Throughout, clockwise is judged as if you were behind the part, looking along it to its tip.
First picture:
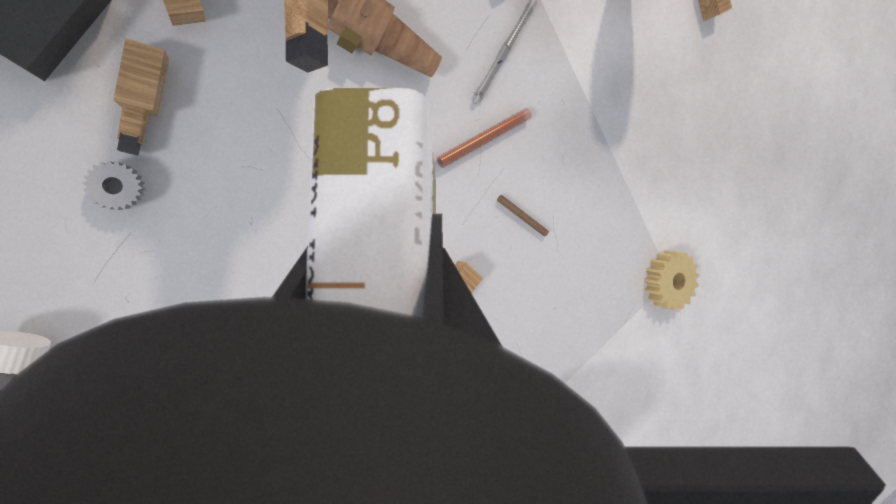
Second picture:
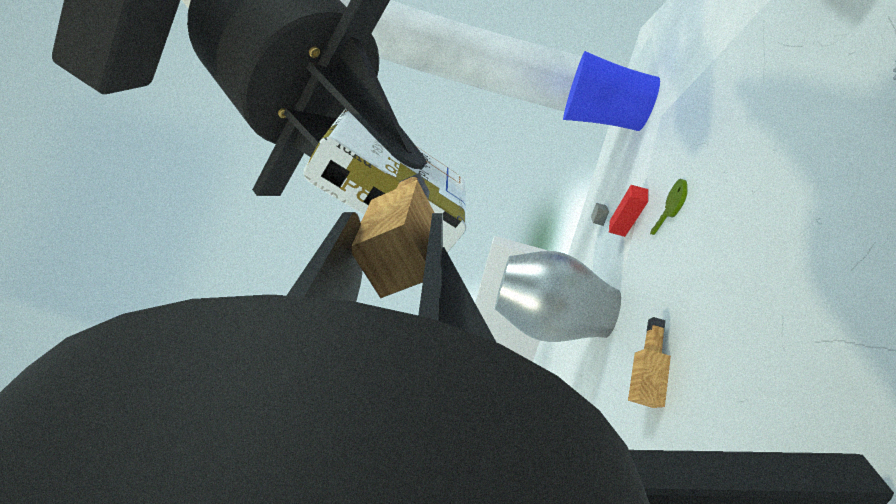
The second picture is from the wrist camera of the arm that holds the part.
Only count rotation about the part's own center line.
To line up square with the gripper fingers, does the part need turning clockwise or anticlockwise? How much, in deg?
Clockwise, 25°
